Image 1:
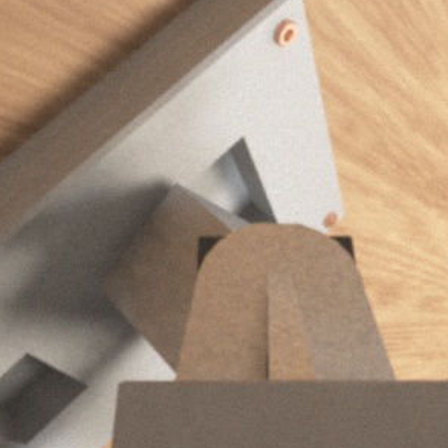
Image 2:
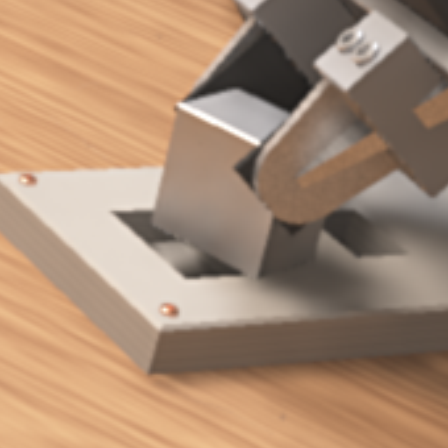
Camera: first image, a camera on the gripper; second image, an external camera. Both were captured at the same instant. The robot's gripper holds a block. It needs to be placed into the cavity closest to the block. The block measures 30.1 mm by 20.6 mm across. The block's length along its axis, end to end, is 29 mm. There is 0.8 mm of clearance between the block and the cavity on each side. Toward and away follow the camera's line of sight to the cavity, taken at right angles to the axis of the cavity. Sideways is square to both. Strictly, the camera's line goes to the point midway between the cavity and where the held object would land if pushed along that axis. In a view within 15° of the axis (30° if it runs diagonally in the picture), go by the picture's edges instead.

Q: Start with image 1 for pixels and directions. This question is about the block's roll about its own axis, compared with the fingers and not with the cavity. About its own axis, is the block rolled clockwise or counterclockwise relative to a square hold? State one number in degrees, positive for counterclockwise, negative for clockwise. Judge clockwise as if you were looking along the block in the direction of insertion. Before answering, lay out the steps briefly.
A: Across its leading end, its midline runs from (150, 296) to (219, 205)
Square in the fingers, that would run from (138, 285) to (227, 219)
So it's rolled about 32° counterclockwise
Final answer: +32
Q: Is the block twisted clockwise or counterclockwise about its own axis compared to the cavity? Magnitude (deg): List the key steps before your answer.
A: Across its leading end, its midline runs from (150, 296) to (219, 205)
Matched to the cavity, that would run from (141, 292) to (225, 212)
So it's rolled about 18° counterclockwise
Final answer: counterclockwise, 18°
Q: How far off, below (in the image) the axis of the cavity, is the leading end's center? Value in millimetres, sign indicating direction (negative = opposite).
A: +8.2
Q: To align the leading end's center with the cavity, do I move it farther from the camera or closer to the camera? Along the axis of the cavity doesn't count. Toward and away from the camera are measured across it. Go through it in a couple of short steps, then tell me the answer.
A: Image 1: leading end at (184, 251), cavity at (220, 223)
Image 2: leading end at (231, 242), cavity at (188, 242)
Let g be the gap along the axis, d the offset away from image 1's camera, and s the offset downward in image 1
s ≈ 8.2 mm
In image 1 it looks -1.4 mm out along the axis: 0.85 g + 0.52 d - 0.02 s = -1.4
In image 2 it looks 9.1 mm across the axis (right is positive): -0.73 d + 0.69 s = 9.1
Solving: g = 1.4 mm, d = -4.7 mm
Final answer: farther
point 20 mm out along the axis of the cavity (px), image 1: (294, 291)
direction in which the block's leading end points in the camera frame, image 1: [-0.66, -0.56, 0.50]
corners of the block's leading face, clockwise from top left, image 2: (150, 224), (207, 206), (313, 261), (256, 280)
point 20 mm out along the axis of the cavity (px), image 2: (211, 160)
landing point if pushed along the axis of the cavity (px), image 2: (229, 248)
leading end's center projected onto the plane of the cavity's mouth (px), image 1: (179, 246)
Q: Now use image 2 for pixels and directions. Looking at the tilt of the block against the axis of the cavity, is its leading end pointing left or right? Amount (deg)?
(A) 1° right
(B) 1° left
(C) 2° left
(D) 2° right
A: D
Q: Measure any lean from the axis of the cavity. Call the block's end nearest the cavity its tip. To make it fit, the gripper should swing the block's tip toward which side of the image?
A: Left
